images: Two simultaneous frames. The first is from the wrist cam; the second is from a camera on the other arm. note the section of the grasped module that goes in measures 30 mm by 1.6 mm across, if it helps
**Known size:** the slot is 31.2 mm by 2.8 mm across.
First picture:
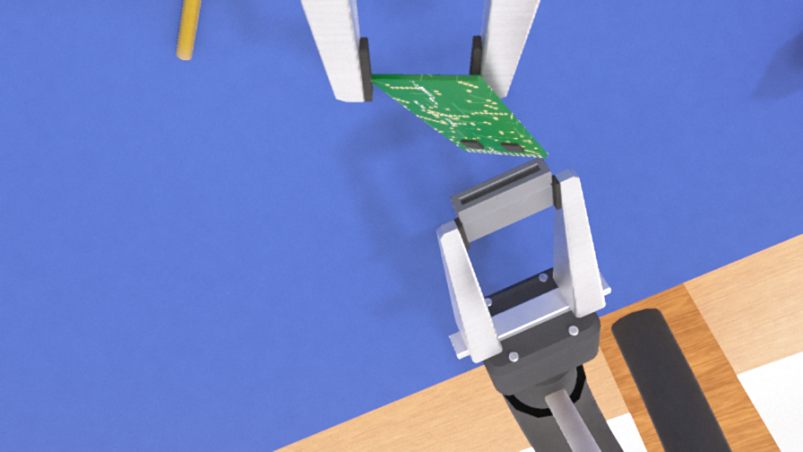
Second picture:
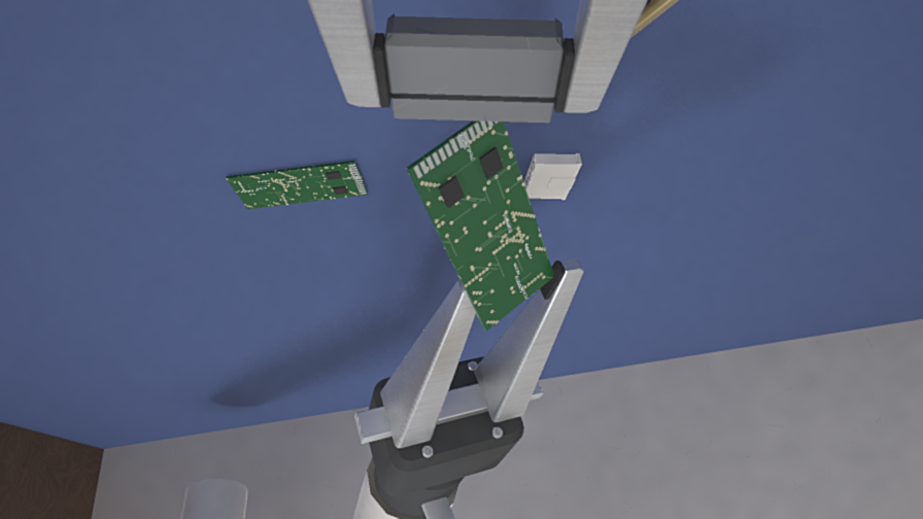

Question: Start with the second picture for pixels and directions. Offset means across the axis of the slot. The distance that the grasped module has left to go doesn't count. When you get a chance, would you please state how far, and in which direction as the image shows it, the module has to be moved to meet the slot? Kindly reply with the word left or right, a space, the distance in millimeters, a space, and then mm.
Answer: right 4.7 mm
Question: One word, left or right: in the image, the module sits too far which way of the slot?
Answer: left
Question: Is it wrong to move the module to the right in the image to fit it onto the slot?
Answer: No
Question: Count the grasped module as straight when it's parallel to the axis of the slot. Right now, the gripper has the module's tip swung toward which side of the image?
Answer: Left
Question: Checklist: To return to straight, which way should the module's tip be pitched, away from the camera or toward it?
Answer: The tip should be pitched 15° toward the camera.
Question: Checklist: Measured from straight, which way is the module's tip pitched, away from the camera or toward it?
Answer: The tip is pitched 15° away from the camera.
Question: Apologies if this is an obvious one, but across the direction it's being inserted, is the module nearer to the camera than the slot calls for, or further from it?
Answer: further
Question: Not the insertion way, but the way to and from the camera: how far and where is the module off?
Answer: 2.4 mm too far from the camera
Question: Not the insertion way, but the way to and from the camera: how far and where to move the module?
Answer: 2.4 mm closer to the camera
